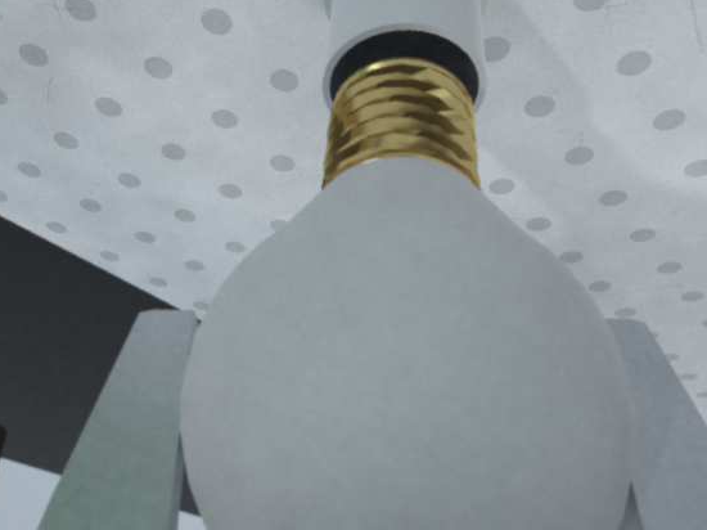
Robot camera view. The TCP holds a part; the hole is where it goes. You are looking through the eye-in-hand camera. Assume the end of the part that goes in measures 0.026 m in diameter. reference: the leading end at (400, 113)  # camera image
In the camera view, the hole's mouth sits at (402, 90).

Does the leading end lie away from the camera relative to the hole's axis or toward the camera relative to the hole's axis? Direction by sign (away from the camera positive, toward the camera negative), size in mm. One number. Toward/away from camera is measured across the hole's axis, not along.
+2
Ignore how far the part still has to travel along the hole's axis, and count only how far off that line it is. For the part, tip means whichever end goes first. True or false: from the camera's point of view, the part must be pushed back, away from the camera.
False
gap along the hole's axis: 4 mm
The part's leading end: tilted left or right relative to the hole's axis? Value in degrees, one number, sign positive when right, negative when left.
-0.3
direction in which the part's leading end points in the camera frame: [0.11, -0.75, 0.66]
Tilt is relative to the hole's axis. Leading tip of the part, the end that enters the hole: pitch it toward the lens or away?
Toward the lens
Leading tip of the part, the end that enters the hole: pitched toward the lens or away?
Away
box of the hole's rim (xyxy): [329, 29, 478, 140]
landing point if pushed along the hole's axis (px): (401, 98)
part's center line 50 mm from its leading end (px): (397, 353)
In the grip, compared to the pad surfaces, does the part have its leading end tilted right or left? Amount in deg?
right, 5.4°
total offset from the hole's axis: 2 mm
